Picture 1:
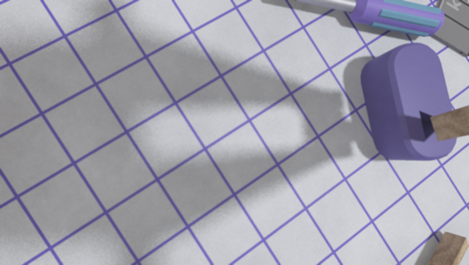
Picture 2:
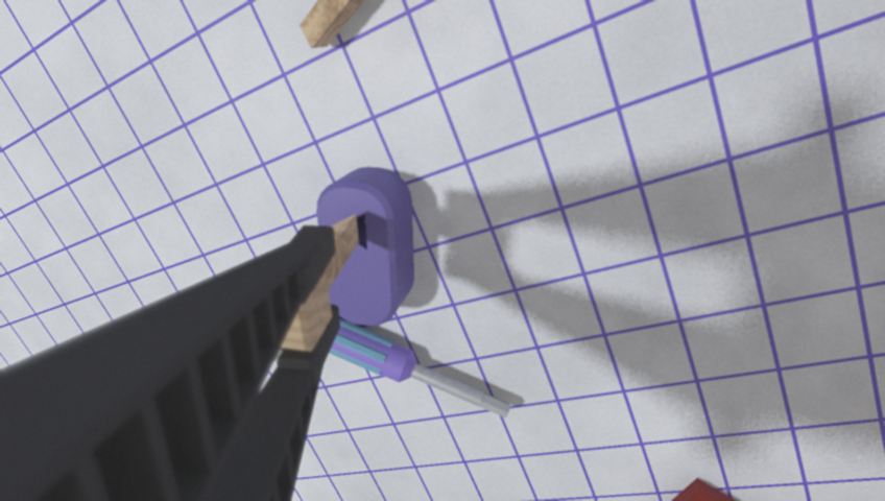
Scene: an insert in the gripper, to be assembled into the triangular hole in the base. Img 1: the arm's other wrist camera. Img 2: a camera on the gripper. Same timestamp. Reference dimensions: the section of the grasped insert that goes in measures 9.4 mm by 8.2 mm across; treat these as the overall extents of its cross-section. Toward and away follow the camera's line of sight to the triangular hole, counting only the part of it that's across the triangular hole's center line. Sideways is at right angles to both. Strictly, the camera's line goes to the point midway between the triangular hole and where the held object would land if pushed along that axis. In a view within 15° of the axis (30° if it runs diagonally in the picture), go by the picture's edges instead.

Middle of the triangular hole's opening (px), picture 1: (429, 123)
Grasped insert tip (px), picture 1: (439, 128)
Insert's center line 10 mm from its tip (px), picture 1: (463, 122)
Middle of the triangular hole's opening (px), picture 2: (355, 231)
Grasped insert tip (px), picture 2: (348, 227)
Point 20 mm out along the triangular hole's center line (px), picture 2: (324, 258)
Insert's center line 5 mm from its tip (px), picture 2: (342, 235)
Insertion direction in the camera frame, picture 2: [0.28, -0.39, 0.88]
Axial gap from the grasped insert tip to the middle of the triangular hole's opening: 3.2 mm
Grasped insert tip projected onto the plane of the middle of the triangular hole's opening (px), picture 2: (353, 223)
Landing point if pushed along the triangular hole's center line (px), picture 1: (432, 129)
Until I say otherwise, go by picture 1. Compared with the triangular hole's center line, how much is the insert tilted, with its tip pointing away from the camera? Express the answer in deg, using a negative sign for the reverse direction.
5
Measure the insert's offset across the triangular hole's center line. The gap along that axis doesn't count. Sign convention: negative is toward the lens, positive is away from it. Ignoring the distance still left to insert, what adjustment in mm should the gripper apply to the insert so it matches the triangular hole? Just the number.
-0.8
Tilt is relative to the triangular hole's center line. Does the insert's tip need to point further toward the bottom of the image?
No
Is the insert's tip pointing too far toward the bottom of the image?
Yes
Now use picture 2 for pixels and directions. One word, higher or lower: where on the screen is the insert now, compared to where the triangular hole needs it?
higher
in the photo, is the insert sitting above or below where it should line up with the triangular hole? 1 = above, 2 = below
1
